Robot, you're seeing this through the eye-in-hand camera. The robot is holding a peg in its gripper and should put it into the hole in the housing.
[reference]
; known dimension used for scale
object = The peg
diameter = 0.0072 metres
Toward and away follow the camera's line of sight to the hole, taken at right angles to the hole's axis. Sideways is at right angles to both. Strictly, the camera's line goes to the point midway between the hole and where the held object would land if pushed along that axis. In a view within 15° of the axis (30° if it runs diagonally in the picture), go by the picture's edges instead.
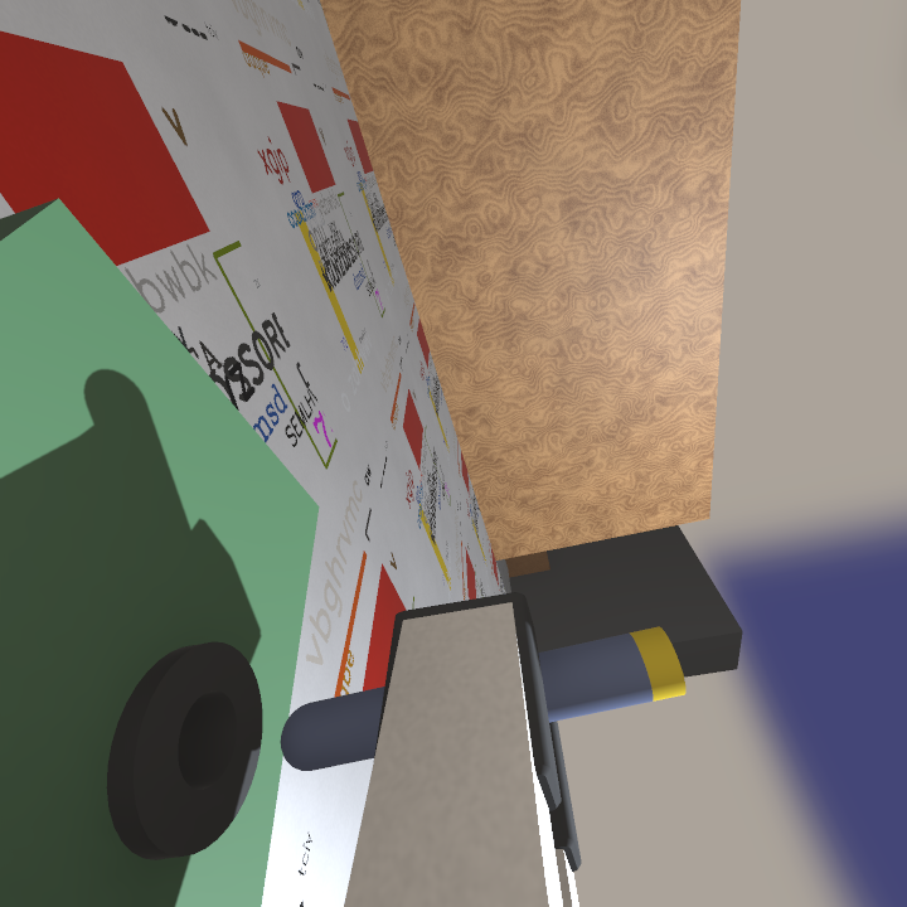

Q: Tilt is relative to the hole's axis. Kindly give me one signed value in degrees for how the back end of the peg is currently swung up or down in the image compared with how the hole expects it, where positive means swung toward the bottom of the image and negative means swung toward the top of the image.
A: -3°
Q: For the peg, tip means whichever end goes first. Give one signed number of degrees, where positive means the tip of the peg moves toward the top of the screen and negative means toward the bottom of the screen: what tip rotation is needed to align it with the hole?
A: 3
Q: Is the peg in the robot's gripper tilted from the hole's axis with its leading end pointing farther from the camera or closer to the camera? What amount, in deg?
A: 1° closer
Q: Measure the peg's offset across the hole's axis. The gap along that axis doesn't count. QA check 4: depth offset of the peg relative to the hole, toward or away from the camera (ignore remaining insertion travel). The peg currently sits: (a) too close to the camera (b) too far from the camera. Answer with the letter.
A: b
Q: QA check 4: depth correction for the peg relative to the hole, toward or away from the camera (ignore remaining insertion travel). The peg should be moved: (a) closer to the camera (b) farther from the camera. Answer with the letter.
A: a
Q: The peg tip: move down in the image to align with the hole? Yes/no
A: No
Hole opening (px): [210, 737]
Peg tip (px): [285, 741]
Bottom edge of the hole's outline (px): [204, 788]
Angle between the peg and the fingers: 94°
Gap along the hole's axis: 2.7 mm
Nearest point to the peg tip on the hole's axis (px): [233, 733]
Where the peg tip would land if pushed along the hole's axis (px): [265, 744]
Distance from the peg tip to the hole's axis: 10.3 mm
